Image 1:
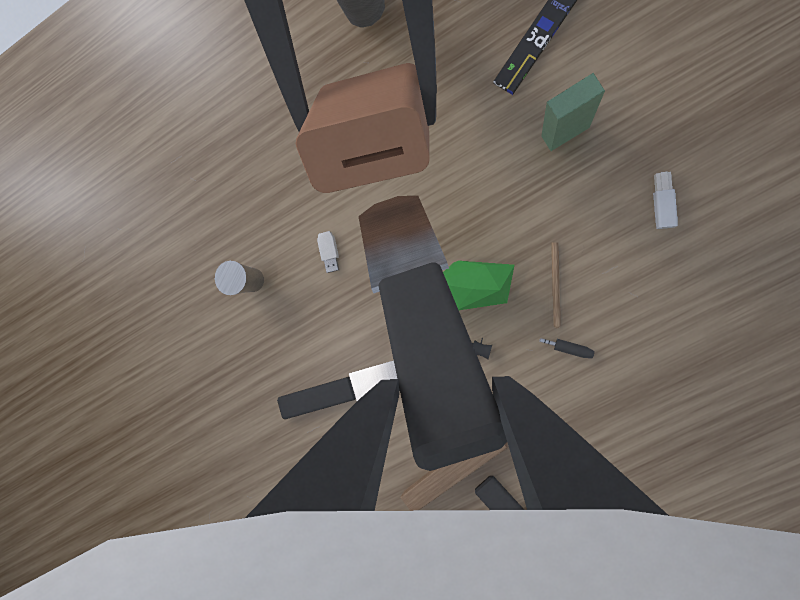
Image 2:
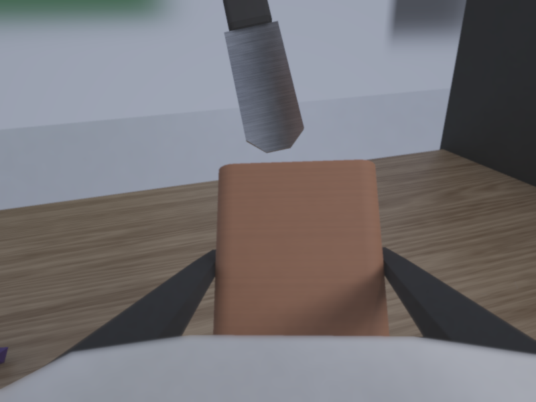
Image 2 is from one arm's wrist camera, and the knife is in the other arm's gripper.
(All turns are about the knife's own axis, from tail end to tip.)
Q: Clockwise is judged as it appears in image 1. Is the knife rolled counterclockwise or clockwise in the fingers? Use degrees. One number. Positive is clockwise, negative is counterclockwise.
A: -12.4
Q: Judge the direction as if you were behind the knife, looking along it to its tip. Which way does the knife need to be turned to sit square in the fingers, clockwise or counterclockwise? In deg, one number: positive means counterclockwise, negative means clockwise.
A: -12.4
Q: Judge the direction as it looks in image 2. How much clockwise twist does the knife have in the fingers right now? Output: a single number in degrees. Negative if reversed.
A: 12.4
